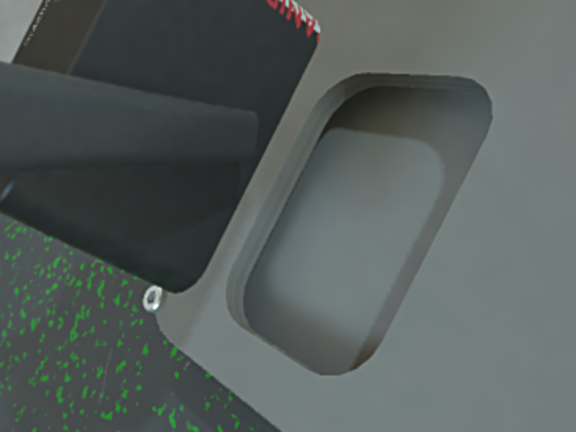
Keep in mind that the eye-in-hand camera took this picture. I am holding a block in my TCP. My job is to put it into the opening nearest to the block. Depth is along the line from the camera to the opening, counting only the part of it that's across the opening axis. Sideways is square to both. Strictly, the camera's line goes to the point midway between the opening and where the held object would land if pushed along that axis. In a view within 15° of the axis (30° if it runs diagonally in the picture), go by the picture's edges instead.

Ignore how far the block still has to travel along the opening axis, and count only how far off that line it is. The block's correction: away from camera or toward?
Toward the camera.

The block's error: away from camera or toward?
Away from the camera.

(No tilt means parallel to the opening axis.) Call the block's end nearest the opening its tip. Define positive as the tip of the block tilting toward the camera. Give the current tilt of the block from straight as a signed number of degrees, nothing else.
2

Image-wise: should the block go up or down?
Up

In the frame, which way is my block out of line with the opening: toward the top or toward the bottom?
bottom

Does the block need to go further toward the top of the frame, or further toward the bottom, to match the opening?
Further toward the top

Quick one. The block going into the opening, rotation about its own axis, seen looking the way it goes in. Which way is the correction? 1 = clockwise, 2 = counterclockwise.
1
